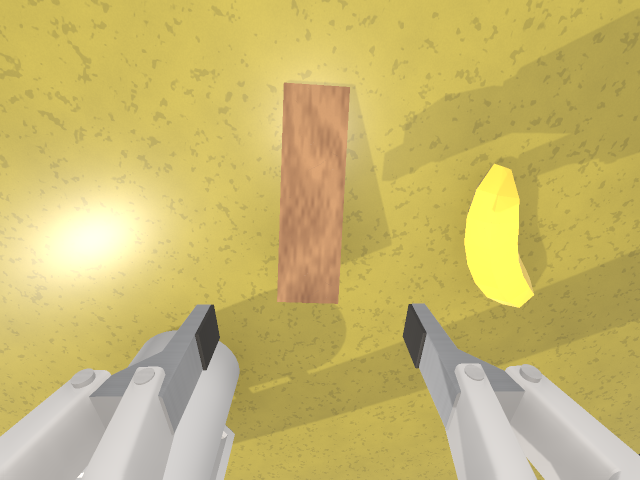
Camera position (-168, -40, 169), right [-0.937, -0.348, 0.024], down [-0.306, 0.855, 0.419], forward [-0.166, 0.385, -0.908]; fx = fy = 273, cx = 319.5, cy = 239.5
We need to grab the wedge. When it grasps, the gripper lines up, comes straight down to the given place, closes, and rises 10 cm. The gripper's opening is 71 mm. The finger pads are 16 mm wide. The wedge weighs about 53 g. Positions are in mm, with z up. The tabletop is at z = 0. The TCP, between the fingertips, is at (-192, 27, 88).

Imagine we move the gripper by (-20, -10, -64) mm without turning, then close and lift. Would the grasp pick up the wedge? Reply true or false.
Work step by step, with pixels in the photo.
Open fingertips: (289, 242) and (409, 242)
Their height above the table: 24 mm
Way in: a finger hits the wedge at (278, 261).
Answer: false

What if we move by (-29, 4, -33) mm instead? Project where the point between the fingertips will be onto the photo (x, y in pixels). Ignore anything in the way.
(363, 297)

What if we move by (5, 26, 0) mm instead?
(280, 364)

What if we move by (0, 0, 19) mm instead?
(312, 362)

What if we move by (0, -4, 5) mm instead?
(315, 322)
